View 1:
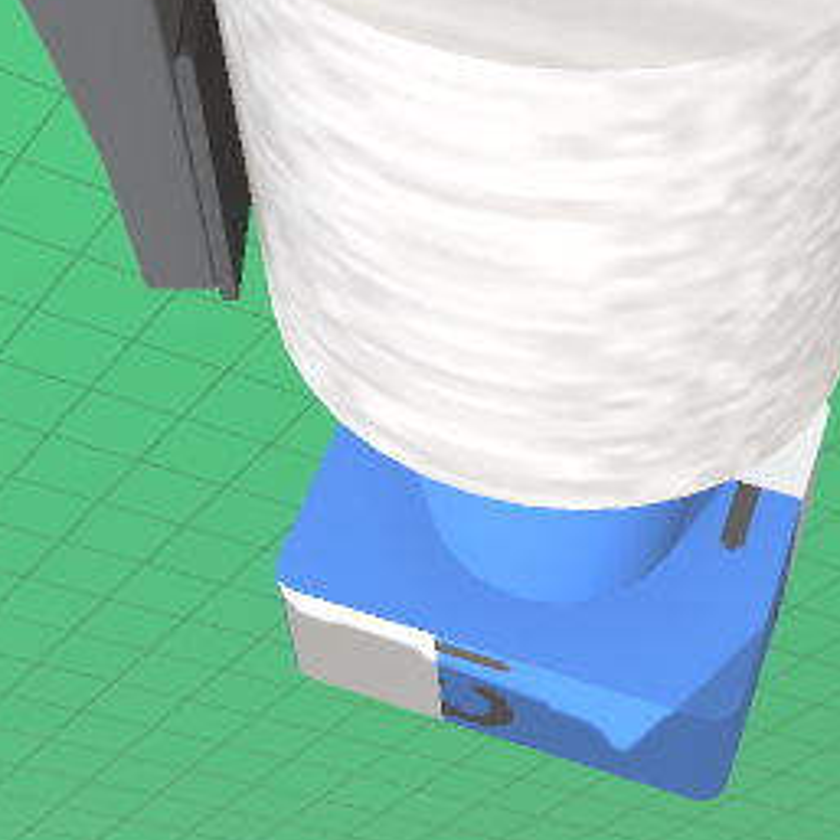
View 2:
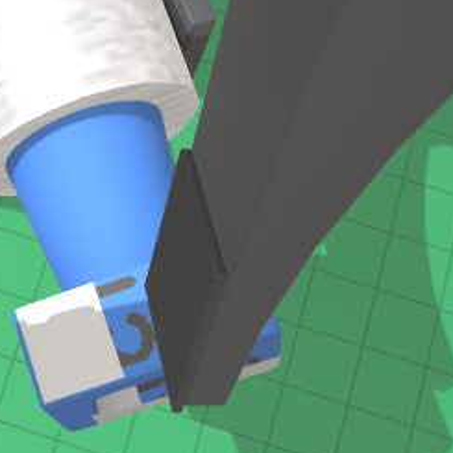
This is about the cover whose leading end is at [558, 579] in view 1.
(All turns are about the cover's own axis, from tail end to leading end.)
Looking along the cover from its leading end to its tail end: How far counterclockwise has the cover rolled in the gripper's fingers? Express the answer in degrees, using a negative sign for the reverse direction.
+18
